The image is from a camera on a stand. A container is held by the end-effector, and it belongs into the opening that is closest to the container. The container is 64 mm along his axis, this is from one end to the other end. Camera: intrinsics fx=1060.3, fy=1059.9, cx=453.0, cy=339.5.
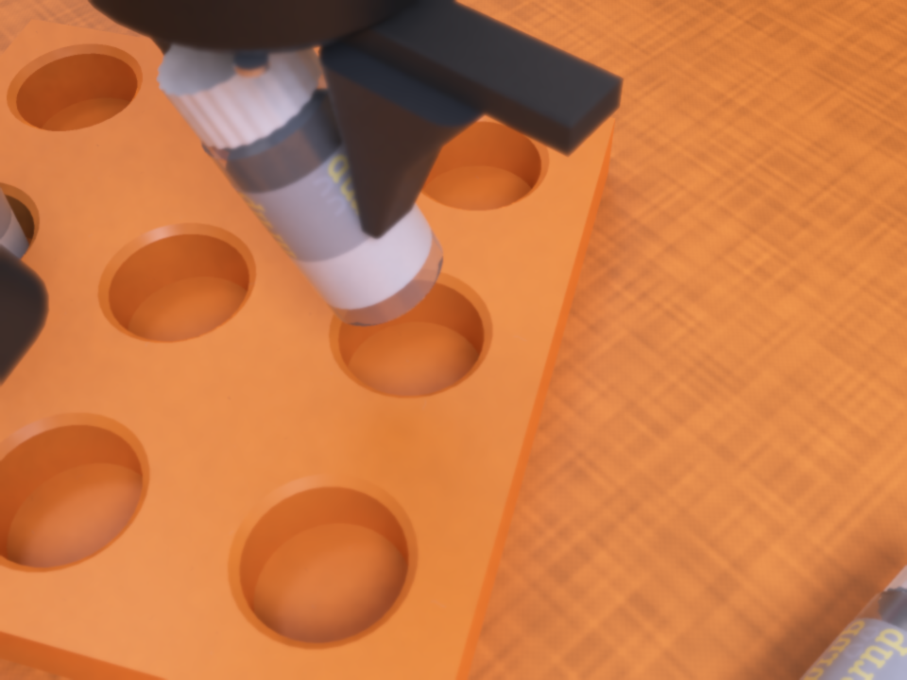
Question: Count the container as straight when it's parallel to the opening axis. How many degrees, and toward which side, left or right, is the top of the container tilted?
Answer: 22 degrees, left
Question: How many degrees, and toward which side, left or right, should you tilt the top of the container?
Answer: 22 degrees, right
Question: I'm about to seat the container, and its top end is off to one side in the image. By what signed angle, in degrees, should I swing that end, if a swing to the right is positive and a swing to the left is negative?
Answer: 22°
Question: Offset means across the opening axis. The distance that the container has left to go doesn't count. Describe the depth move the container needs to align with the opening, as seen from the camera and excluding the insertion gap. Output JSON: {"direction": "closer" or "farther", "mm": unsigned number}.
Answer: {"direction": "farther", "mm": 8}
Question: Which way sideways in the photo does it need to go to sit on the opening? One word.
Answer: right
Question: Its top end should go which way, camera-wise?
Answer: Toward the camera.
